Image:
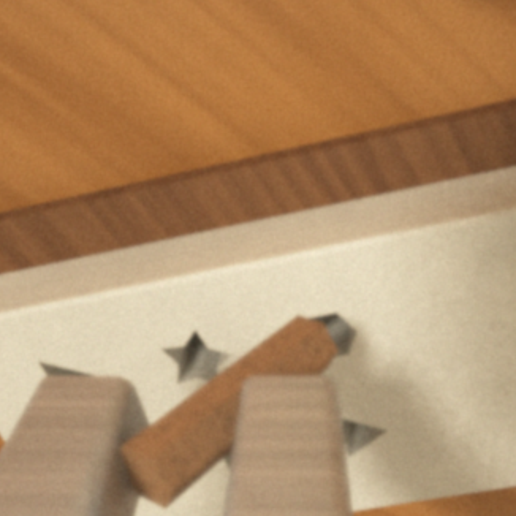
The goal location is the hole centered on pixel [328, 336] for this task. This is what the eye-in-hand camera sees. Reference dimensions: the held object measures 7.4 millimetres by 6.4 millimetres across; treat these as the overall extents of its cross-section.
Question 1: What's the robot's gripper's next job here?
Tilt the held object's rear end 31.6° right and 5.6° toward the camera, pivoting on its tip. Twist it 11.9° counterclockwise, as seen from its rear end. Shift the held object 2 mm right and 6 mm away from the camera. Then push it straight in.
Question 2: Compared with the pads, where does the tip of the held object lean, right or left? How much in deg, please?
Right, 31.4°
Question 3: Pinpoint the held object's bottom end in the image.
x=312, y=342
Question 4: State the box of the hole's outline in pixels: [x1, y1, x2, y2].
[301, 313, 355, 359]
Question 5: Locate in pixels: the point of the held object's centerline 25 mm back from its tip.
x=162, y=463
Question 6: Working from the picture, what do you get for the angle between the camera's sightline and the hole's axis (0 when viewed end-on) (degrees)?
31.9°
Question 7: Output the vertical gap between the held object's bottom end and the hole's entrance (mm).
12 mm
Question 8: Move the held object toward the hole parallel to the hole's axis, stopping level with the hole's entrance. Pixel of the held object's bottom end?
x=317, y=295
